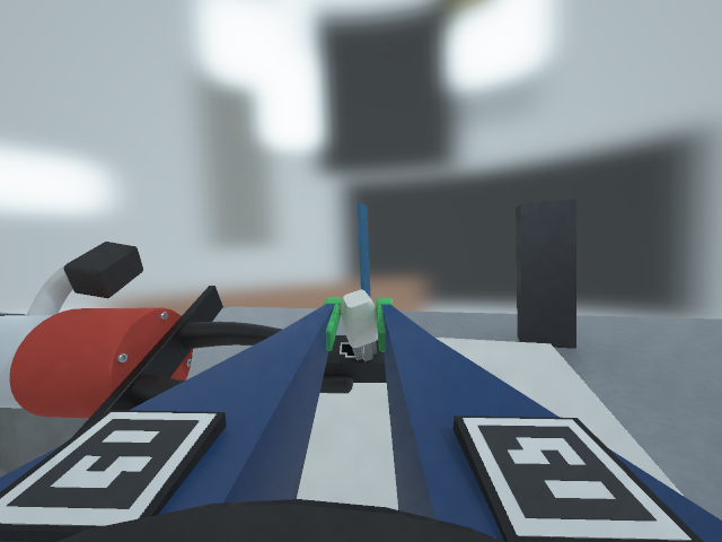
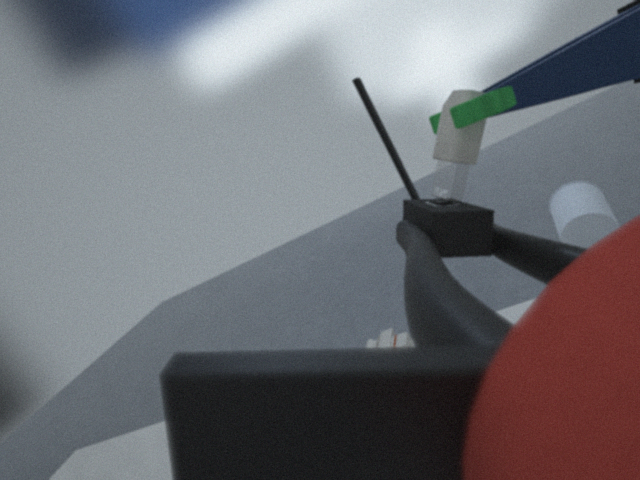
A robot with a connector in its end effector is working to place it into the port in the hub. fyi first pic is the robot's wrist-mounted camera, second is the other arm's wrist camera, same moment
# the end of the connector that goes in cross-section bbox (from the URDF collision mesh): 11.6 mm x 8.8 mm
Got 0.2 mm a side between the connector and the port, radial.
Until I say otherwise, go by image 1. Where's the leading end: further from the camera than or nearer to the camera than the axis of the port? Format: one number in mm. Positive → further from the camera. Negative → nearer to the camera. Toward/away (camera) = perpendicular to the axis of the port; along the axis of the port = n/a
-4.8

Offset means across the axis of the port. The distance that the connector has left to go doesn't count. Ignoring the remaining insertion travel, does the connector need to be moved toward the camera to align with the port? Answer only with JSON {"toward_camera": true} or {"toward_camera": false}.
{"toward_camera": false}

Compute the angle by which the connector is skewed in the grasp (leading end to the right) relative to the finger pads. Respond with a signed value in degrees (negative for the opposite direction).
5.6

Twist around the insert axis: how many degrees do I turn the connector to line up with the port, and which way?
20.8°, clockwise

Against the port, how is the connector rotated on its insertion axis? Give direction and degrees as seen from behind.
Anticlockwise 20.8°

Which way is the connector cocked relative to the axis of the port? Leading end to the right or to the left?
right

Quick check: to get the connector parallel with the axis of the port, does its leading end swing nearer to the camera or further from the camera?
nearer

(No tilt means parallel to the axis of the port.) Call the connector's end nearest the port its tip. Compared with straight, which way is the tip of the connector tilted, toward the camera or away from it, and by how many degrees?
Away from the camera, 8.6°

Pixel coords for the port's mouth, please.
(352, 348)

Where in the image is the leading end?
(365, 352)

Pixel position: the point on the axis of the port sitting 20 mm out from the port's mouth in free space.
(350, 320)

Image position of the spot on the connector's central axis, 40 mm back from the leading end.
(356, 301)

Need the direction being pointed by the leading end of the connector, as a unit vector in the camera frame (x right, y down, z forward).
[0.10, 0.76, 0.64]

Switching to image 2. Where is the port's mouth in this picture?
(441, 203)

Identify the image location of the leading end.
(445, 198)

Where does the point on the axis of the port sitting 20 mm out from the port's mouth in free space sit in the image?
(442, 151)

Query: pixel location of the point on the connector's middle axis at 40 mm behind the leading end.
(467, 96)

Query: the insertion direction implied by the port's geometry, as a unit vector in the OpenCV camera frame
[0.03, 0.98, 0.20]

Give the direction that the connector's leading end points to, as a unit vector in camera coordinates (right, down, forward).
[-0.13, 0.96, 0.26]

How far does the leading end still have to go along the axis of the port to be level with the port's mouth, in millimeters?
1.2 mm

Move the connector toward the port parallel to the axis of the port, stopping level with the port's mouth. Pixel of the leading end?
(445, 201)

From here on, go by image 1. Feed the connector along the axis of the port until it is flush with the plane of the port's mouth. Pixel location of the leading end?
(365, 354)

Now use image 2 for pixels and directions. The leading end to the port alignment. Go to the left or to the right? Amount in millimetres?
left, 1.8 mm

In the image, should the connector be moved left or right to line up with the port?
Left

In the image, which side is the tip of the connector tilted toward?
Left
